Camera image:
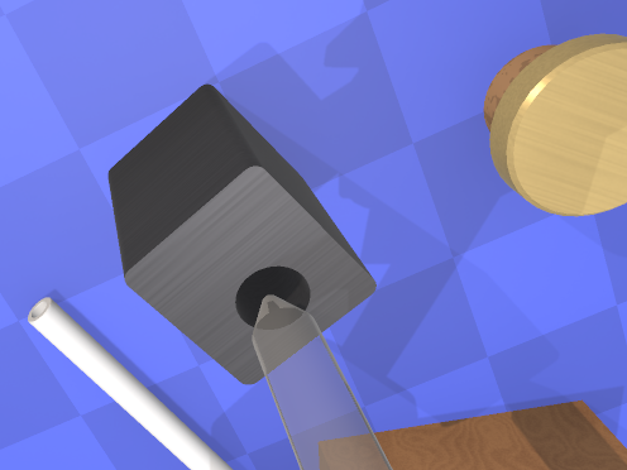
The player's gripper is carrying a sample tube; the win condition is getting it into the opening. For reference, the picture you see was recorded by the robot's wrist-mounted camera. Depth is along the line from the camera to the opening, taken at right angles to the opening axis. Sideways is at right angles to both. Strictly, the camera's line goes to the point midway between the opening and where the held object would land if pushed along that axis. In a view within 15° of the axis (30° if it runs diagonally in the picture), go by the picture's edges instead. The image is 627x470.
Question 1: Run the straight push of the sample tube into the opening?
Yes. It's lined up and straight, so guide it straight in.
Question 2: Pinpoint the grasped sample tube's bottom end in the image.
(269, 301)
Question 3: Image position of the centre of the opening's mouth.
(272, 298)
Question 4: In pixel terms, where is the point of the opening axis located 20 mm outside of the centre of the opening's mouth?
(302, 362)
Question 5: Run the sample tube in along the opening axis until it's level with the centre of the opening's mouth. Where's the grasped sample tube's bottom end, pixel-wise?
(268, 297)
